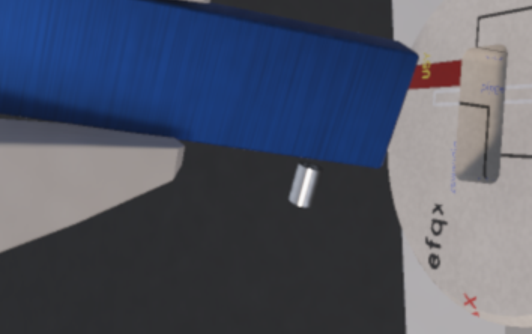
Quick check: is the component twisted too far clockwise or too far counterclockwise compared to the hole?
clockwise

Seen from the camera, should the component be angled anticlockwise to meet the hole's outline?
Yes

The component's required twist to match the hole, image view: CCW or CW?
CCW

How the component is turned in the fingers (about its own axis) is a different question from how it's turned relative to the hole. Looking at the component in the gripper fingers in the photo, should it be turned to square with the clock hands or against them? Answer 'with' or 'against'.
against

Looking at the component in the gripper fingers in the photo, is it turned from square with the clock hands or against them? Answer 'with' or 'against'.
with

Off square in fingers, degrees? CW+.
+8°

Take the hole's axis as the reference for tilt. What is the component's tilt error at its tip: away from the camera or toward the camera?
The tip is off by 6° toward the camera.

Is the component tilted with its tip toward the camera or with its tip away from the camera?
It's tilted 6° with its tip toward the camera.

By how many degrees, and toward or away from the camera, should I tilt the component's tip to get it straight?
6 degrees, away from the camera.

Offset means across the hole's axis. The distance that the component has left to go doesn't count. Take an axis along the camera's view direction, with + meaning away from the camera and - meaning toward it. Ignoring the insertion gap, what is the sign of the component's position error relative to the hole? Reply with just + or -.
+

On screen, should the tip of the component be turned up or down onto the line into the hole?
up

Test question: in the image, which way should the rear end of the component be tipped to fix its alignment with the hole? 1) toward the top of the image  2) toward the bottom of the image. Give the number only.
2
